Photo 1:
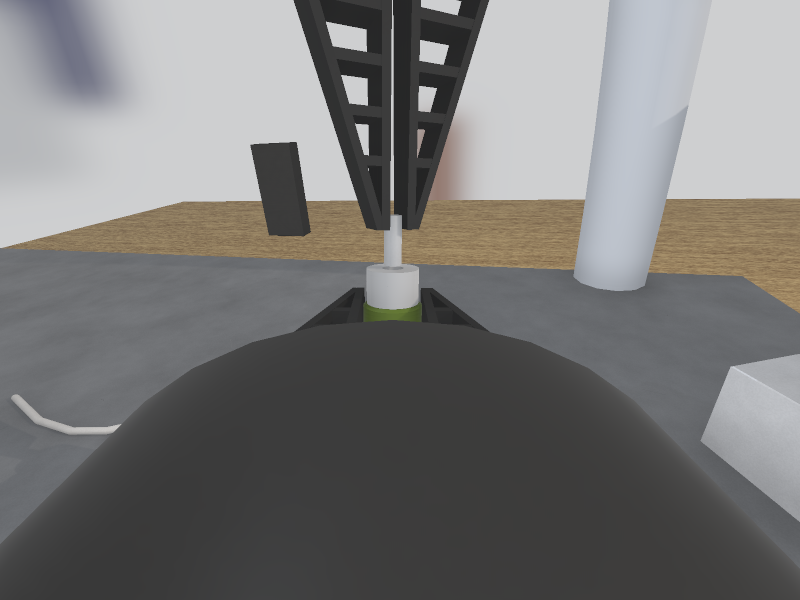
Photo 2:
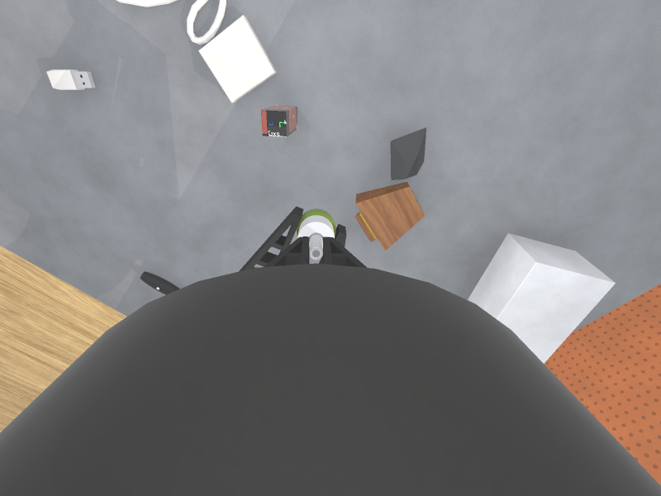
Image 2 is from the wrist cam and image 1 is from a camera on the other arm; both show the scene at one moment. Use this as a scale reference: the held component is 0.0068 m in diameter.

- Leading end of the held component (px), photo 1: (392, 264)
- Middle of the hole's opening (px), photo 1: (392, 267)
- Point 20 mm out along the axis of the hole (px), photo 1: (392, 215)
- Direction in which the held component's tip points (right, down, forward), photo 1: [-0.01, 0.96, 0.27]
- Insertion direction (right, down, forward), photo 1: [-0.01, 0.96, 0.27]
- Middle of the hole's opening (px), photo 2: (316, 239)
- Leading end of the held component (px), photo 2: (316, 240)
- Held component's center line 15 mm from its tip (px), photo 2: (316, 250)
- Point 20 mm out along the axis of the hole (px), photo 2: (316, 253)
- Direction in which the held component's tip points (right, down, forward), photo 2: [-0.04, -0.37, 0.93]
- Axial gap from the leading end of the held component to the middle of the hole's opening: 1.3 mm
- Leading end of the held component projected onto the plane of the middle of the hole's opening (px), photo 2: (316, 239)
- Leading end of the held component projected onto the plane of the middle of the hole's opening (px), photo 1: (392, 267)

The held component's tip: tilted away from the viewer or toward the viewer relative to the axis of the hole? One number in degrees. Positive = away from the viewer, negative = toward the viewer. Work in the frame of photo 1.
0

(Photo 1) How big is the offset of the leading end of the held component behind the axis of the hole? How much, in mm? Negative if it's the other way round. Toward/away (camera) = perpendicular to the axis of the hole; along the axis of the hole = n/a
0.0

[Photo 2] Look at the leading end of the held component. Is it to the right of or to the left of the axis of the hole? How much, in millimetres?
0.0 mm
